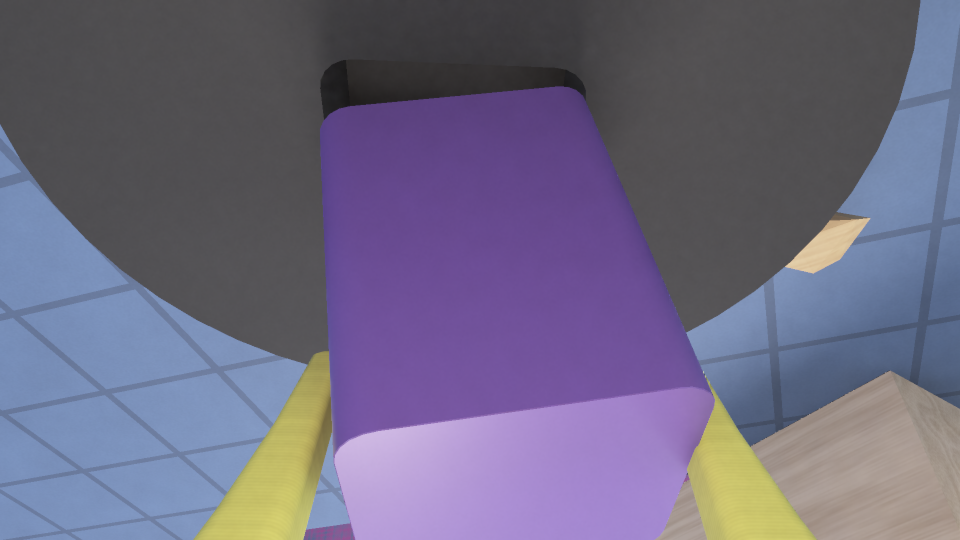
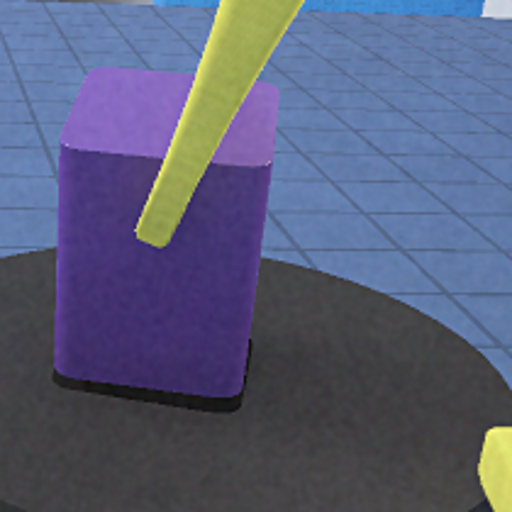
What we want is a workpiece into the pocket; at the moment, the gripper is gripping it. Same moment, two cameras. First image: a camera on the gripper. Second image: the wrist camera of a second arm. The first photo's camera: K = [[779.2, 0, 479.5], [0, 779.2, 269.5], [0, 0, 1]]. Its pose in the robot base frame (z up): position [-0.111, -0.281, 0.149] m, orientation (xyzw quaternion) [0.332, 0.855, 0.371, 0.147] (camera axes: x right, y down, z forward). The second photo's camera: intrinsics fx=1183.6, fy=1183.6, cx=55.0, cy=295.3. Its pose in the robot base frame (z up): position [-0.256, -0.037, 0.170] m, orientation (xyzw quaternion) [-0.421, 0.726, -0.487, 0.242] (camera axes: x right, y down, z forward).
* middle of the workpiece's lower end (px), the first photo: (457, 199)
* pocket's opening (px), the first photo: (451, 169)
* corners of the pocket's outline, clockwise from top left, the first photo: (316, 57), (591, 69), (558, 258), (340, 250)
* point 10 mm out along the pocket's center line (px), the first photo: (450, 204)
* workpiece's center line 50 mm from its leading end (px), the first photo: (506, 426)
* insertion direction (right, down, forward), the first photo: [0.00, -0.73, 0.68]
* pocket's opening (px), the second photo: (156, 358)
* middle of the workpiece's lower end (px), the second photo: (156, 333)
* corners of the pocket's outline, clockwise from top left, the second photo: (85, 309), (254, 334), (239, 417), (46, 385)
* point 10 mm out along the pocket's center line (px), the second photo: (159, 324)
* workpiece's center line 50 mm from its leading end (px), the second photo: (170, 159)
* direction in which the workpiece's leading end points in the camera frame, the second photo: [-0.02, 0.83, 0.55]
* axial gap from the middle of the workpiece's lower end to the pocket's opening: 7.8 mm
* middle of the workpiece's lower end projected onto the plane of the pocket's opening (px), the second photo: (153, 360)
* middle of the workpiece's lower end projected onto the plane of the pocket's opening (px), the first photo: (458, 172)
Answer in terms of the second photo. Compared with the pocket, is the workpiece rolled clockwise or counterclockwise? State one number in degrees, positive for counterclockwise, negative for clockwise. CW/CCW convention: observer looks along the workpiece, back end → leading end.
+3
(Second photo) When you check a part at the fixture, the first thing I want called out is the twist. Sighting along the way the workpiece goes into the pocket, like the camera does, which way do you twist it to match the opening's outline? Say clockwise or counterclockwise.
clockwise
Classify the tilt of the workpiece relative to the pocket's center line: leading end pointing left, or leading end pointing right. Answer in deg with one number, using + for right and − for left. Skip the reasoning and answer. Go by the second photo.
+1
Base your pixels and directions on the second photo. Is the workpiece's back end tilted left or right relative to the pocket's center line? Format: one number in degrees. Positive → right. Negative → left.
-1
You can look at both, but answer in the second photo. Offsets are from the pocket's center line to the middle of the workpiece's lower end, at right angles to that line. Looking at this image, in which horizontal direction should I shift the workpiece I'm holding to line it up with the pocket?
To the right.
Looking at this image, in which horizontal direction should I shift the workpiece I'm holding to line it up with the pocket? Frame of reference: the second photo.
To the right.
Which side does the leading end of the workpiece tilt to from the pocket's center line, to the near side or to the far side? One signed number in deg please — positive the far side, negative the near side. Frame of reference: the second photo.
+10
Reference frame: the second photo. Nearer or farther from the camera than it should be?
nearer
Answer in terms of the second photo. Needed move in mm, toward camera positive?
-1.3 mm
